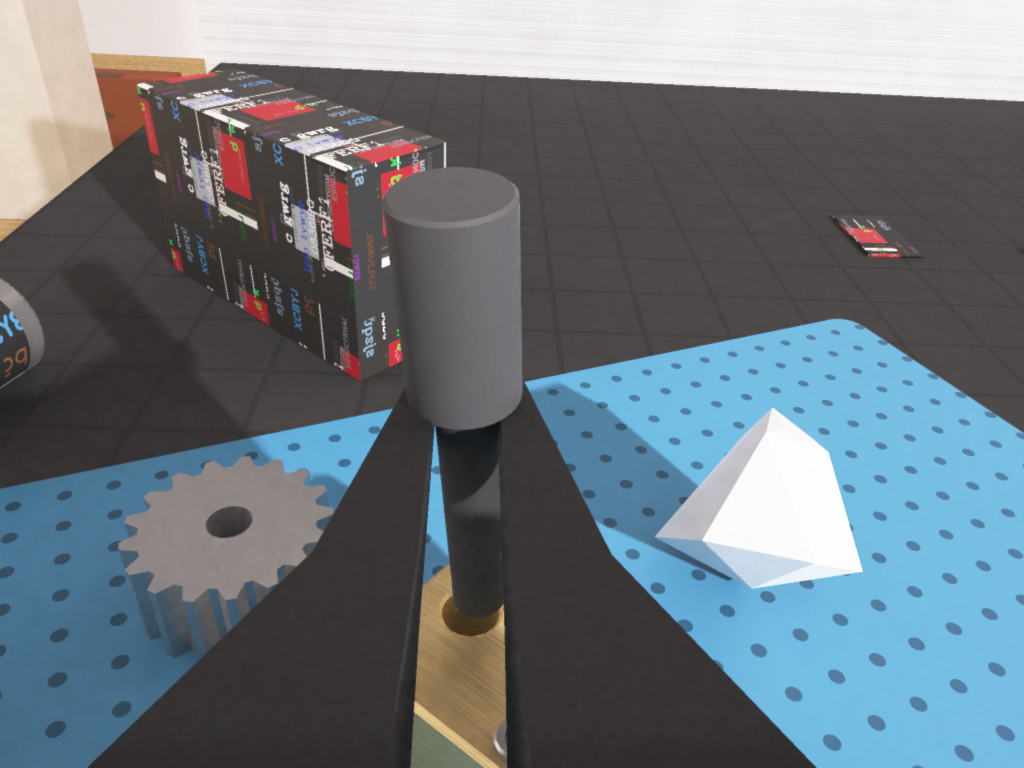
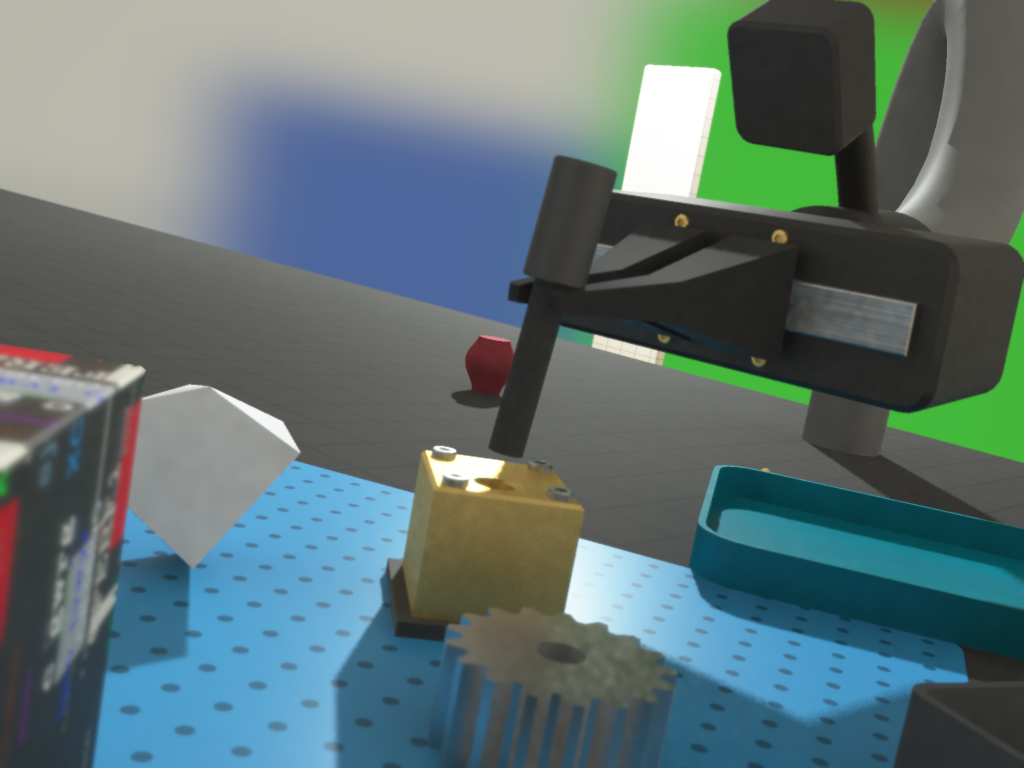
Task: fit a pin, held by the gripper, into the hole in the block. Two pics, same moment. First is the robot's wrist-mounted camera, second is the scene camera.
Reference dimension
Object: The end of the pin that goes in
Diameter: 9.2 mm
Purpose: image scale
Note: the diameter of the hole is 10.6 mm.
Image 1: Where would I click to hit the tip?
(479, 595)
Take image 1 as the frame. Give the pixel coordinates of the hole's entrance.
(470, 610)
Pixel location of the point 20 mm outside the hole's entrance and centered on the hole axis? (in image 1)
(473, 531)
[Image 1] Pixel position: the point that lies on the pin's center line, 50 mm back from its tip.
(462, 365)
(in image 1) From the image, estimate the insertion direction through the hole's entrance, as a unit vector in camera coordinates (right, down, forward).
[-0.05, 0.82, 0.57]
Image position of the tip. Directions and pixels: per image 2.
(505, 451)
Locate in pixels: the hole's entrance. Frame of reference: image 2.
(495, 483)
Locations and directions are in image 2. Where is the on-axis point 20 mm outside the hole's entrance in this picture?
(509, 406)
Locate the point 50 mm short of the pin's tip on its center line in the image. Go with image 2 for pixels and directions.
(558, 262)
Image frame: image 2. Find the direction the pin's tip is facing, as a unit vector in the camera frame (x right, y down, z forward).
[-0.27, 0.95, 0.15]
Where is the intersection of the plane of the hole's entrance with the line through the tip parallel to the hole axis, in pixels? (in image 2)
(500, 481)
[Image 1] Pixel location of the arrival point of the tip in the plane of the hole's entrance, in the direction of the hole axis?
(478, 624)
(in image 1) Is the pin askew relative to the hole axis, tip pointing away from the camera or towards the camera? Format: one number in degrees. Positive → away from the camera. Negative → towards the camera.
3
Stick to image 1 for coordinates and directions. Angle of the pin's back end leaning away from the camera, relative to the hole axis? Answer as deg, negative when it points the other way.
-3
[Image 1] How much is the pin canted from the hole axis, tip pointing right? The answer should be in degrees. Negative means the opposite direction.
4
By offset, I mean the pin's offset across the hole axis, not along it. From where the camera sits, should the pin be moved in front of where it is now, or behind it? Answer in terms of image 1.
behind
